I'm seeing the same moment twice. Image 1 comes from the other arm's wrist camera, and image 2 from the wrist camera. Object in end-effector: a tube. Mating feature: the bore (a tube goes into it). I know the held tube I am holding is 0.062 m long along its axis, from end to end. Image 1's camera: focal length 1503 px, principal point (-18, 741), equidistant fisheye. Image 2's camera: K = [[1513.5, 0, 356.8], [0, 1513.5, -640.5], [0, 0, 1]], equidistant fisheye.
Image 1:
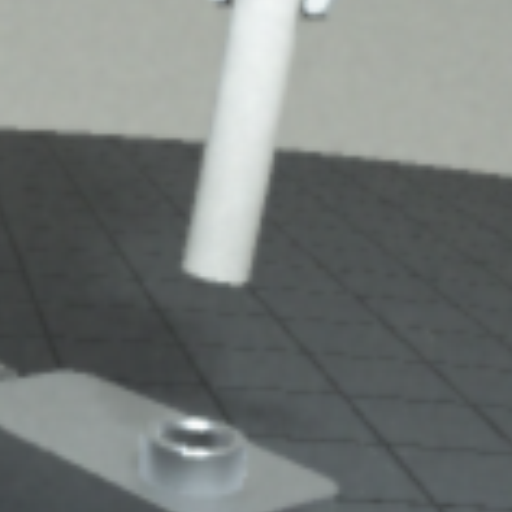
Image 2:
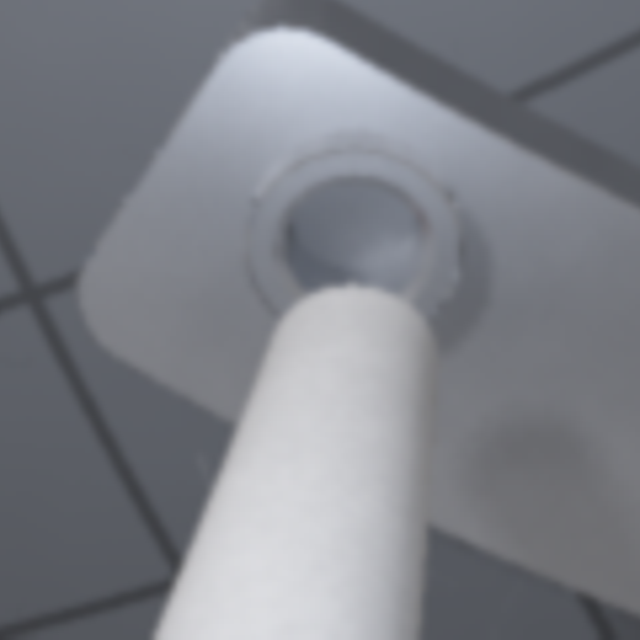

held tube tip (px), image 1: (214, 273)
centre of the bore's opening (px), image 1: (195, 434)
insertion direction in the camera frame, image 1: [-0.06, 0.85, 0.52]
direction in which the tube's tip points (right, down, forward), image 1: [-0.14, 0.85, 0.51]
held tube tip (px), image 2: (354, 360)
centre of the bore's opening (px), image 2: (354, 249)
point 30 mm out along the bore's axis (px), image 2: (354, 354)
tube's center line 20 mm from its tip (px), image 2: (328, 476)
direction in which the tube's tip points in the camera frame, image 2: [0.07, 0.27, 0.96]
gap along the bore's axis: 30.9 mm
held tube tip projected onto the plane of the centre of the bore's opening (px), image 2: (353, 252)
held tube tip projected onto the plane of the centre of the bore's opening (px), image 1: (196, 433)
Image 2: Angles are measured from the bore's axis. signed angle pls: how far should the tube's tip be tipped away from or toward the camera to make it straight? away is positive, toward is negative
+2°
